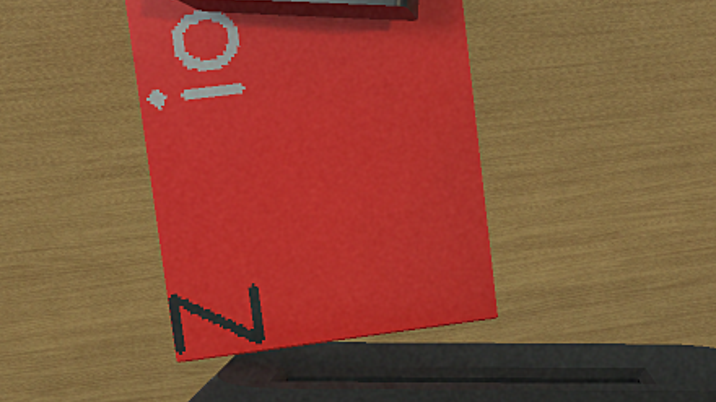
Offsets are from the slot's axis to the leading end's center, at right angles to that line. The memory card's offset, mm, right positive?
-9 mm

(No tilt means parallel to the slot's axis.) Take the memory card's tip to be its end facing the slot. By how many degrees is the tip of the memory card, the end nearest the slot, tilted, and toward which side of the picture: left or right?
7° to the right

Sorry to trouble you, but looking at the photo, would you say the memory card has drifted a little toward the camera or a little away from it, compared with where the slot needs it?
away

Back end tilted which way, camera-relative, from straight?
Toward the camera.

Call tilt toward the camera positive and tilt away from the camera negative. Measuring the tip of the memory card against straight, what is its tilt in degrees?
-8°

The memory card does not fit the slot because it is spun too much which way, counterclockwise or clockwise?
counterclockwise
